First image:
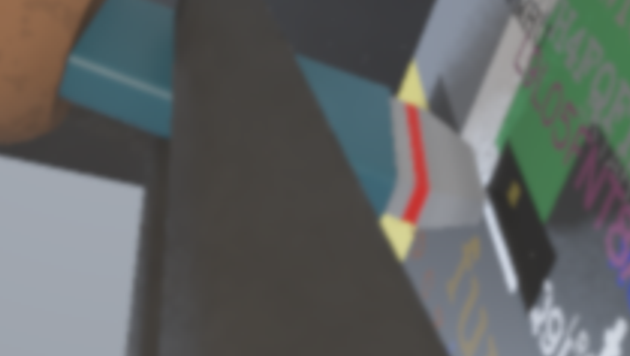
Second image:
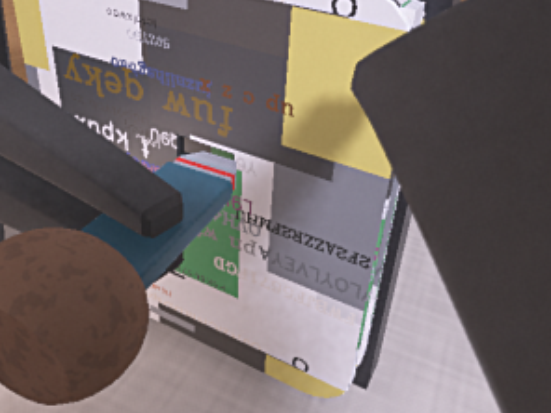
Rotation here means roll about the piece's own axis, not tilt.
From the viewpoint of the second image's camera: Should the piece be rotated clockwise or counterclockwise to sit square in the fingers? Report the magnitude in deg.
1° counterclockwise
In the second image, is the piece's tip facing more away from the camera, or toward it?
Away
